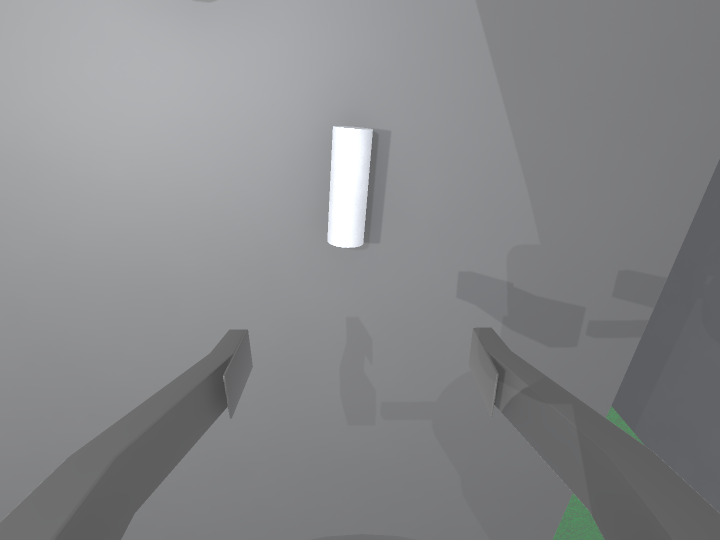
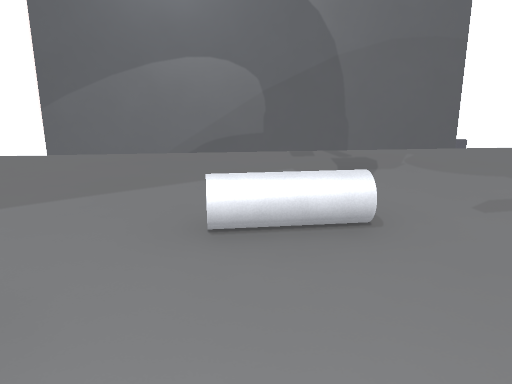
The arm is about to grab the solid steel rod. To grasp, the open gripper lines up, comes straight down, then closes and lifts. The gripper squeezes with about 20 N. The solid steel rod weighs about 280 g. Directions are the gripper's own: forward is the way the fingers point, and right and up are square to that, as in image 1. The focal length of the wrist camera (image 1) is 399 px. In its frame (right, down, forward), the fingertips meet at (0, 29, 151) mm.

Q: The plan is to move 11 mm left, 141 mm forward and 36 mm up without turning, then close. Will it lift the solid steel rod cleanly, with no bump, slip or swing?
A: Yes.

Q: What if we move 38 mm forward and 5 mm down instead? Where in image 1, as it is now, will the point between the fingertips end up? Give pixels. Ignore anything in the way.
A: (360, 312)

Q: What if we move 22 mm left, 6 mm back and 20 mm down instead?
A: (303, 400)

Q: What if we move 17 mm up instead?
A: (360, 307)

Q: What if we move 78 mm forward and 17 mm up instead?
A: (359, 240)

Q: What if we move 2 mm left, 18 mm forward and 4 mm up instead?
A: (354, 314)

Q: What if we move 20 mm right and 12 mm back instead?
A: (418, 366)

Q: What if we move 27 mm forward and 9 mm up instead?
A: (361, 295)

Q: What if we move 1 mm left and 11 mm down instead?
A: (357, 372)
